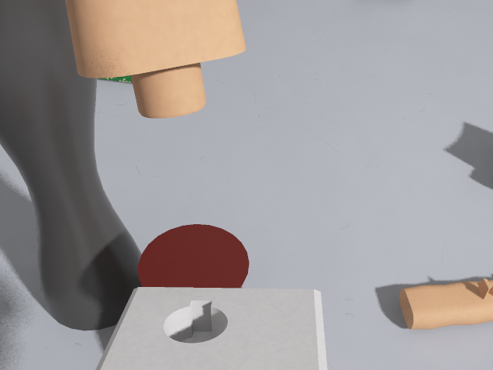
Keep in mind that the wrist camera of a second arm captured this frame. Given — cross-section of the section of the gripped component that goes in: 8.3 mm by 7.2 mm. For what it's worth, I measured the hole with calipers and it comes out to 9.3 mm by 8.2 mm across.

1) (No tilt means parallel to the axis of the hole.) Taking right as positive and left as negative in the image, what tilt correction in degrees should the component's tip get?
-6°
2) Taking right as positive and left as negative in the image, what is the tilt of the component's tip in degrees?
6°
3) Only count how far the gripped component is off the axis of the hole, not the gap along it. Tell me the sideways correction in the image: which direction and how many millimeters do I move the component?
Right, 0.8 mm
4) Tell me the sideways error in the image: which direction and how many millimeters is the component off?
Left, 0.8 mm
